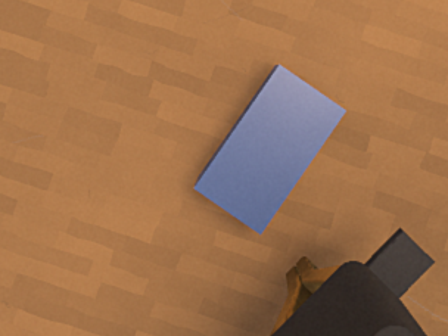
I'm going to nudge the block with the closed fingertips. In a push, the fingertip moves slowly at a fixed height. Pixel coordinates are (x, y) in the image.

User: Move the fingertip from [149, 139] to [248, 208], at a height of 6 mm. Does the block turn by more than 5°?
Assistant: Yes
